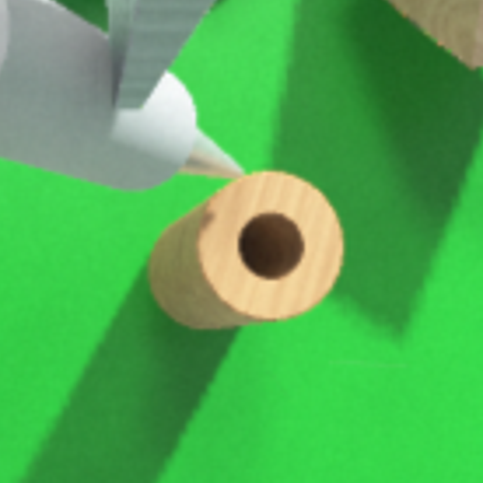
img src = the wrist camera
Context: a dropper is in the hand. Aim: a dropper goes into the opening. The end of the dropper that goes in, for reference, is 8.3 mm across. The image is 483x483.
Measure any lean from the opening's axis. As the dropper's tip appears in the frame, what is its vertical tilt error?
Tip tilted up

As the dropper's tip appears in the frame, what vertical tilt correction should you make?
Tip tilted down

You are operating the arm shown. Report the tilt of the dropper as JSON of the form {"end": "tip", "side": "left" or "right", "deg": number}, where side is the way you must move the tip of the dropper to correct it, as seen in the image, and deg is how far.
{"end": "tip", "side": "left", "deg": 22}

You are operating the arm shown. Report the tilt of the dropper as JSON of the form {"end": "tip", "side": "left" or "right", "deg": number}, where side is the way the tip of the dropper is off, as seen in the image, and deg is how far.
{"end": "tip", "side": "right", "deg": 22}

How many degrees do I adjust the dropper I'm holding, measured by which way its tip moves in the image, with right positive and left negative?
-22°

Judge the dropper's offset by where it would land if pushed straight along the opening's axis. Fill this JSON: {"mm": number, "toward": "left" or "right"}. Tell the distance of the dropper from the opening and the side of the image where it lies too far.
{"mm": 5.8, "toward": "left"}

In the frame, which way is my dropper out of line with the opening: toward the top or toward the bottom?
top

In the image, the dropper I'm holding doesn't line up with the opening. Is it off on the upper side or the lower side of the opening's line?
upper

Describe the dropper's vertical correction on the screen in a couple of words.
Move it down
